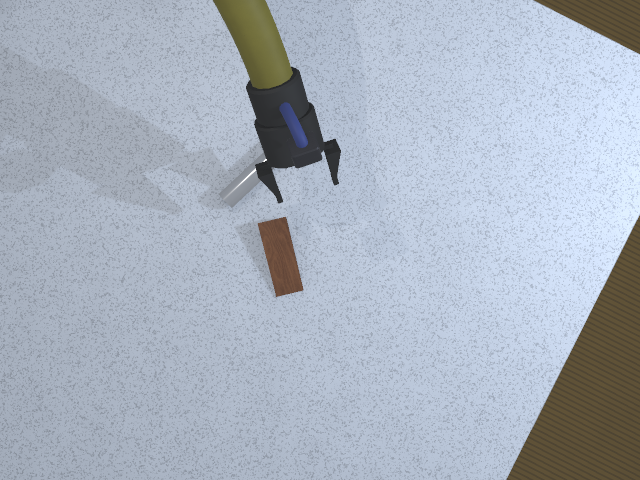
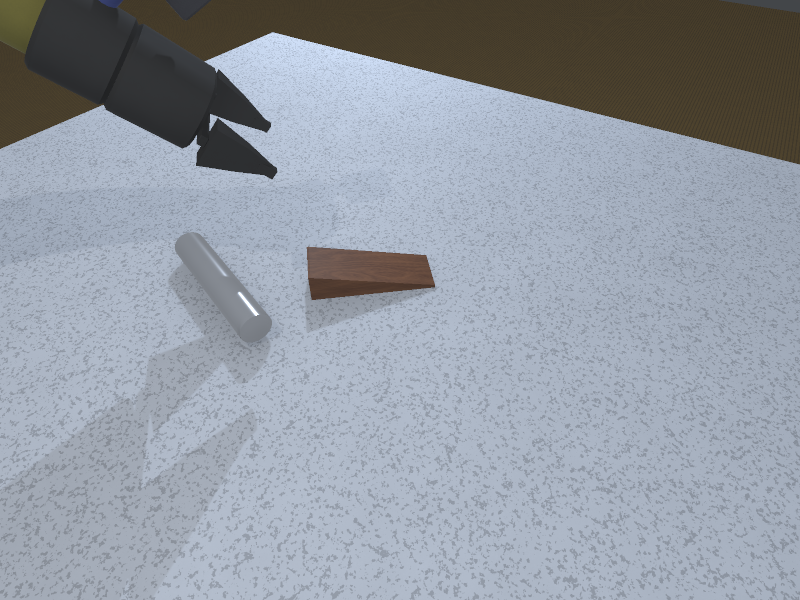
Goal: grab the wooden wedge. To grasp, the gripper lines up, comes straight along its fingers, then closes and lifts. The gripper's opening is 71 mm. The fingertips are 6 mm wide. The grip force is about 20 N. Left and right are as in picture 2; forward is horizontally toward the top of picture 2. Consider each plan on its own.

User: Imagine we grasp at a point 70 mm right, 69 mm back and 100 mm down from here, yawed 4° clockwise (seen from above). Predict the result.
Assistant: A finger hits the wooden wedge on the way in.

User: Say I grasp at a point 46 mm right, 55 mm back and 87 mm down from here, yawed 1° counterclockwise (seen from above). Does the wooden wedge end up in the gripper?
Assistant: Yes.

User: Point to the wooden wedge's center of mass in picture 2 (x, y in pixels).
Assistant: (354, 272)
